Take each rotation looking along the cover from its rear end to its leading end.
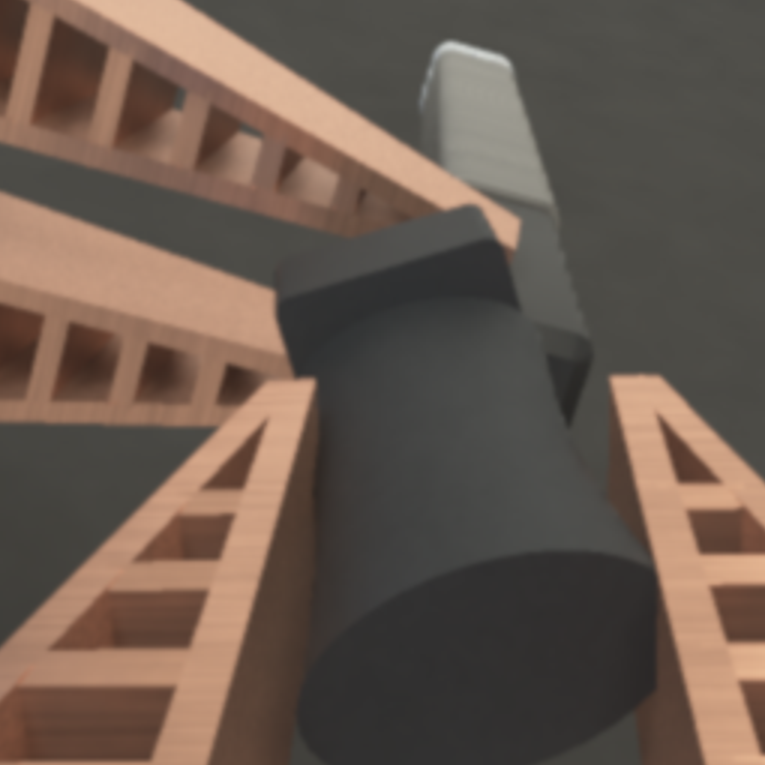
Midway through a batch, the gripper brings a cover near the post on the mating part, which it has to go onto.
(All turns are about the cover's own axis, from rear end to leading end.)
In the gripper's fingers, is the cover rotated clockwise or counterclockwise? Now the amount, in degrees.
counterclockwise, 14.2°
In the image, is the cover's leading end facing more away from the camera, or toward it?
away
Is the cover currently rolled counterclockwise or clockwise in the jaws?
counterclockwise
